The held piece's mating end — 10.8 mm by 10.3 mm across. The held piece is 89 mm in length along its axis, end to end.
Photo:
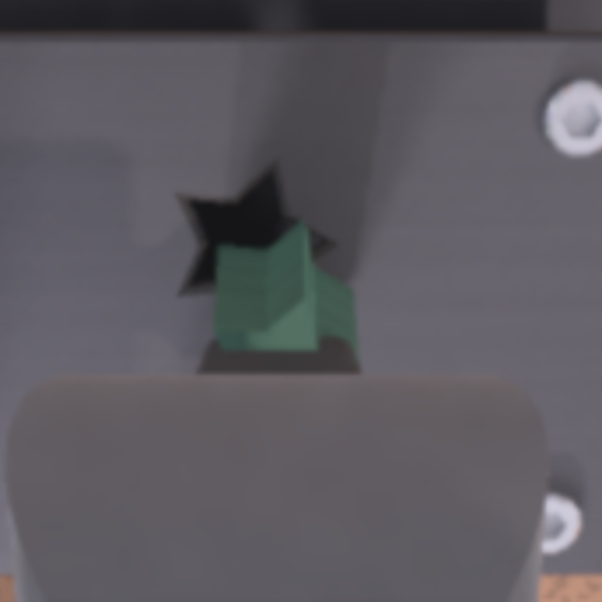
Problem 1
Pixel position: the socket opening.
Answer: (249, 245)

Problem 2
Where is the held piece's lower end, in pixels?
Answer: (280, 287)

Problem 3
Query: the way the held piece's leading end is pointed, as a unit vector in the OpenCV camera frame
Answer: [0.00, -0.56, 0.83]

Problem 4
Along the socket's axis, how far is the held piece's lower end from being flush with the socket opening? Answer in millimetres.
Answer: 0.2 mm

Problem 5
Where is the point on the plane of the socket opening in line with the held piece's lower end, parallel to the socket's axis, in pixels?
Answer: (280, 286)

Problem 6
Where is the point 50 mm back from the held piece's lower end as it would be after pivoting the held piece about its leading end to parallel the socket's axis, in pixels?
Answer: (281, 594)

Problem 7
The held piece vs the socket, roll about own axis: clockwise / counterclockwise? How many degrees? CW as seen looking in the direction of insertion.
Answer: 0°

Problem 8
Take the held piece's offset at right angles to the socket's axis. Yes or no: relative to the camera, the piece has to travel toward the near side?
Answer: Yes

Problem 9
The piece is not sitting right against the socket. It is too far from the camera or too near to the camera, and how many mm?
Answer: Too far from the camera, by 3.2 mm.
